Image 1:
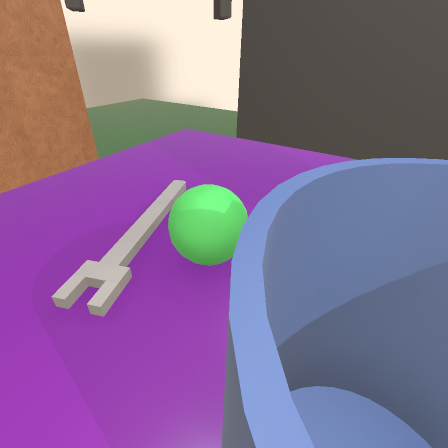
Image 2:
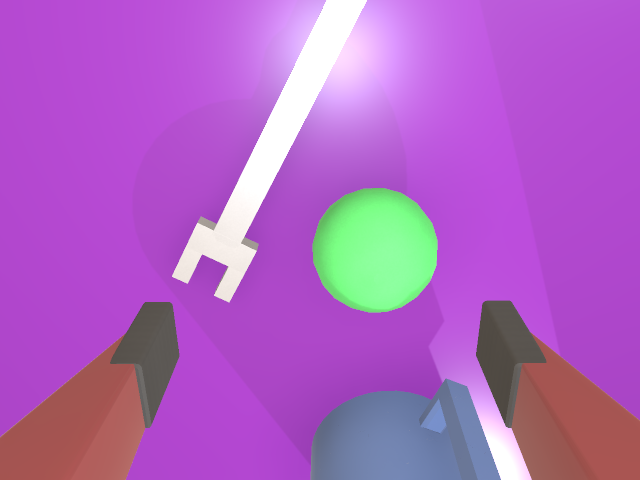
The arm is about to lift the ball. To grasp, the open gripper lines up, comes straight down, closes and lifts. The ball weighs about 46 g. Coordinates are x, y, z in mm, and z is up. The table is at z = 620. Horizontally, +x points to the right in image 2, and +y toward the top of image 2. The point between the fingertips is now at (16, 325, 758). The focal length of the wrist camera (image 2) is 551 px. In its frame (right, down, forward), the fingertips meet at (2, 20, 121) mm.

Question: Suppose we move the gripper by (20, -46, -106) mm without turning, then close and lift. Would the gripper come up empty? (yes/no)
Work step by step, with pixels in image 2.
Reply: Open fingertips: (294, 284) and (449, 283)
Their height above the table: 31 mm
Way in: clear.
The fingers overlap it by 20 mm from their tips.
Width at the pads: 48 mm
Once gripped, the pads press on it about 20° from head-on.
Weight: about 46 g
Center of mass: (374, 250), 14 mm horizontally from the middle of where it's gripped
The pads can hold that.
Answer: no
